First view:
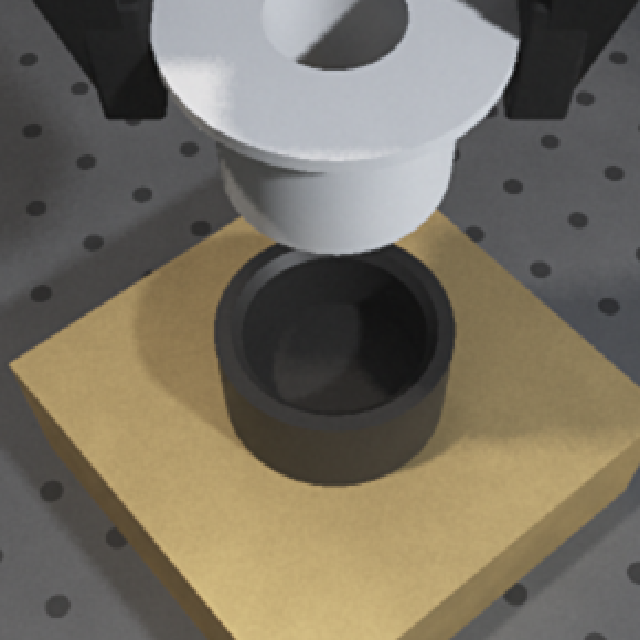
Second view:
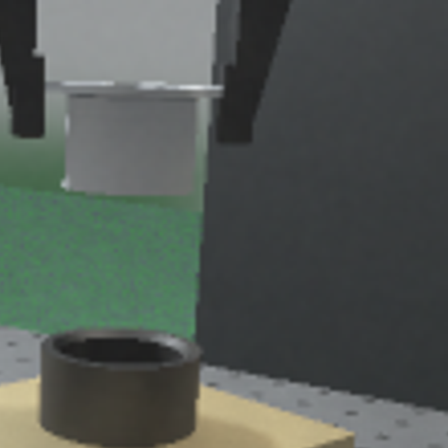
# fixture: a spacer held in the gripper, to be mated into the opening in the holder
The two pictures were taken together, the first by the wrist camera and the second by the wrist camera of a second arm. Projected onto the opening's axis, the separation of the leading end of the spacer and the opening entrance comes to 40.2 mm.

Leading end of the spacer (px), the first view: x=335, y=158
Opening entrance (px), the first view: x=334, y=325
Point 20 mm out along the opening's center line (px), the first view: x=334, y=251
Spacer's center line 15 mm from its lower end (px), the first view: x=335, y=77
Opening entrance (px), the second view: x=121, y=346
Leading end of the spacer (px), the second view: x=128, y=189
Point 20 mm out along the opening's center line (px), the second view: x=124, y=269
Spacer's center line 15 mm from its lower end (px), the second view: x=131, y=126
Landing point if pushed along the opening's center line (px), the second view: x=120, y=346
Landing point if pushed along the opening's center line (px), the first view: x=335, y=325
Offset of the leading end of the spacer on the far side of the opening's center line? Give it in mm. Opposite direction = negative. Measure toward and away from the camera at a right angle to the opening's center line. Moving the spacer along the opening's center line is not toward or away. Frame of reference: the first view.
+0.1
